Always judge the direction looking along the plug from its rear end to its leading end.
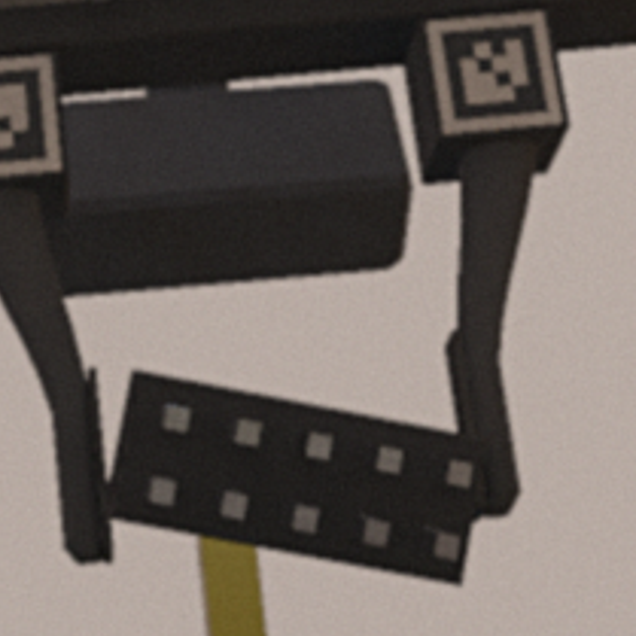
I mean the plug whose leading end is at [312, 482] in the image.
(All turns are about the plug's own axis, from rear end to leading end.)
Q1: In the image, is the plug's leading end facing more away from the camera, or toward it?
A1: toward
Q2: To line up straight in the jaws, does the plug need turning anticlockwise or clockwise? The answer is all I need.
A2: clockwise
